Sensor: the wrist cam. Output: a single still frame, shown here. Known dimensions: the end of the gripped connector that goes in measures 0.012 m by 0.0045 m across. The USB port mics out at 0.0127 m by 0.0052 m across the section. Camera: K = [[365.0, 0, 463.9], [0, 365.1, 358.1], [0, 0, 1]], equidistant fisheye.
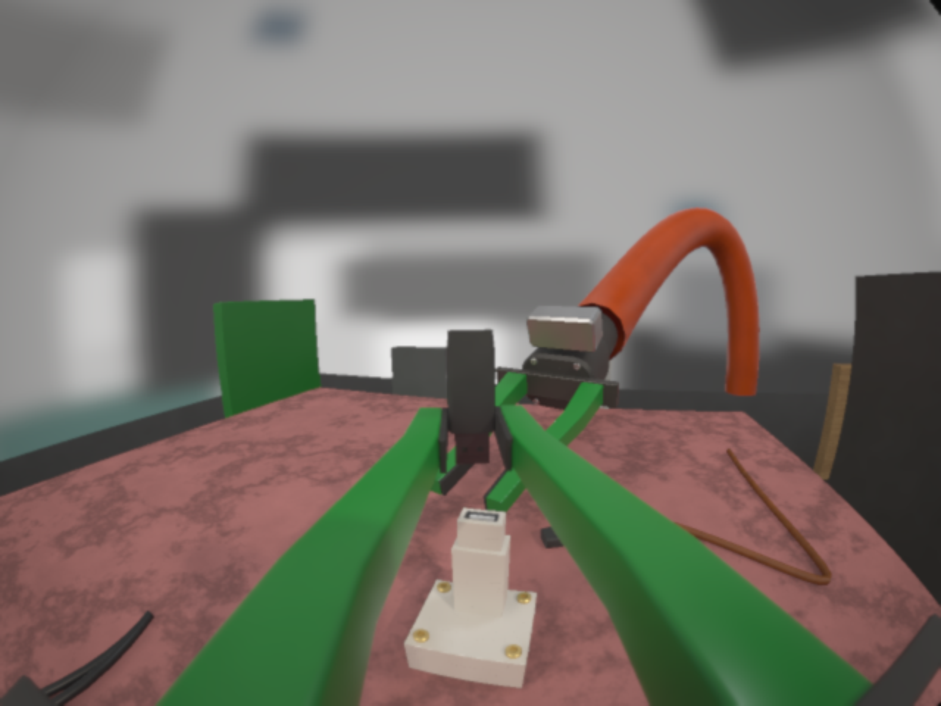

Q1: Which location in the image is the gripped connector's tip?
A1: (472, 462)
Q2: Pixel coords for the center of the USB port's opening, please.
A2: (481, 516)
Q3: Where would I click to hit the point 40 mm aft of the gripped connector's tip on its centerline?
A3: (470, 349)
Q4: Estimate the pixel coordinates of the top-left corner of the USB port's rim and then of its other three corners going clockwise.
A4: (467, 511), (499, 514), (496, 521), (464, 518)
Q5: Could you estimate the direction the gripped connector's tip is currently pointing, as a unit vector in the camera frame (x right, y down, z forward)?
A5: [0.02, 0.99, 0.11]
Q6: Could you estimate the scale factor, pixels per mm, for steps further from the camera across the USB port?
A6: 1.4
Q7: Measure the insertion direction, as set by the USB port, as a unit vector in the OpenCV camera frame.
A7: [0.02, 0.99, 0.15]
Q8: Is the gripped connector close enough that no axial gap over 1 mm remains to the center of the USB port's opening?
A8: No
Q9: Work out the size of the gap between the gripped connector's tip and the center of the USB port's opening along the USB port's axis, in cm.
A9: 2.4 cm
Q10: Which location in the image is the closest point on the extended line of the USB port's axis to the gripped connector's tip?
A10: (481, 460)
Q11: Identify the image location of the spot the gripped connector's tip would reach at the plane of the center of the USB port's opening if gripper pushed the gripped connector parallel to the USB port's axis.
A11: (472, 517)
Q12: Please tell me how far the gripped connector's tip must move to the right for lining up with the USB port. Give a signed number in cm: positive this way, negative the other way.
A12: 0.3
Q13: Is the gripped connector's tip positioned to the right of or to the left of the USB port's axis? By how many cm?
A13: Left, 0.3 cm
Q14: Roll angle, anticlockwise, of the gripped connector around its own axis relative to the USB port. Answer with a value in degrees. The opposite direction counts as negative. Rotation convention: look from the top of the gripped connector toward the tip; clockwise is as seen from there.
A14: 16
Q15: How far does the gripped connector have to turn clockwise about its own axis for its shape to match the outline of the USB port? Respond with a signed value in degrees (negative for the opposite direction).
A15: 16
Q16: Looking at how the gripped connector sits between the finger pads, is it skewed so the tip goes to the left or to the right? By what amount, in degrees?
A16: 0°
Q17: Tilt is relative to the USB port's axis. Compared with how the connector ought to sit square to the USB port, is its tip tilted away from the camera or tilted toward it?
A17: Toward it
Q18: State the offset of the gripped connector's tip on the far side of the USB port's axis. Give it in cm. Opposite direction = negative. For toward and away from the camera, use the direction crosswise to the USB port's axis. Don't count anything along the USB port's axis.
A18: -0.1
